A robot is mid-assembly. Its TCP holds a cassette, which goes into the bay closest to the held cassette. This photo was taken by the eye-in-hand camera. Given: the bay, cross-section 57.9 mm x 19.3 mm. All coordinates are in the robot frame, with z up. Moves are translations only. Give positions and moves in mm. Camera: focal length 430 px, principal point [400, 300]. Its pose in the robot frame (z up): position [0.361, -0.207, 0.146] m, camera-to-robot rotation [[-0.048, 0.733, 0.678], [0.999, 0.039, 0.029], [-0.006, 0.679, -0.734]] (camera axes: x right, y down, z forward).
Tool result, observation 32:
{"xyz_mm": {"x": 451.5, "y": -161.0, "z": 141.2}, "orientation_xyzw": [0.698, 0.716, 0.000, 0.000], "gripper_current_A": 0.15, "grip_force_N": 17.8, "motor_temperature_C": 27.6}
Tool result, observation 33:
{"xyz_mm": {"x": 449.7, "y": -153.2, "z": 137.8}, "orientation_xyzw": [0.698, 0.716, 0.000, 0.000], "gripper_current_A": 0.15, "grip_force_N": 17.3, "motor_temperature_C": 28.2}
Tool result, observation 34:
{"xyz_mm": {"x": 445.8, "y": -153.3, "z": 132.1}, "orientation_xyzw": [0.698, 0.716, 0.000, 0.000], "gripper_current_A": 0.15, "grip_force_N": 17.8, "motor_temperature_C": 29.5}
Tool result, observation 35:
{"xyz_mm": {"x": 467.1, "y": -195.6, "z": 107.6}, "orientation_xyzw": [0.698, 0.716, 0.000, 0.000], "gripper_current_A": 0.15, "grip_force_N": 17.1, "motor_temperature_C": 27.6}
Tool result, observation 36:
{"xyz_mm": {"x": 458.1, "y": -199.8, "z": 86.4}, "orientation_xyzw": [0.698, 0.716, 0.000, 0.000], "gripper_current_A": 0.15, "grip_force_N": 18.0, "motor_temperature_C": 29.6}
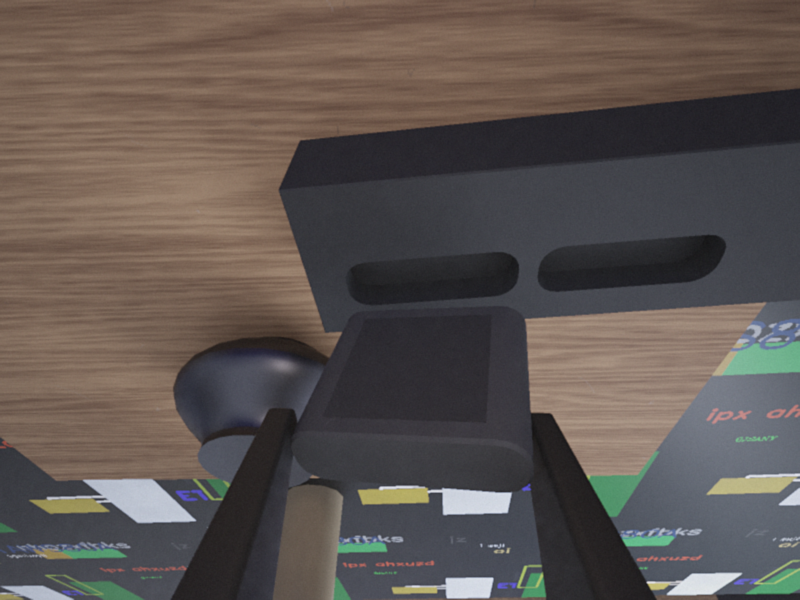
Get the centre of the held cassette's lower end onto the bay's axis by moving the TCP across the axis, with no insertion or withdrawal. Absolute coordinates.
{"x": 451.2, "y": -200.2, "z": 86.4}
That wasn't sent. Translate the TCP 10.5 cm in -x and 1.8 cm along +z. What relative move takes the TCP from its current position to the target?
{"x": -105.0, "y": 0.0, "z": 18.0}
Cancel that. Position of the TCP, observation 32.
{"x": 451.5, "y": -161.0, "z": 141.2}
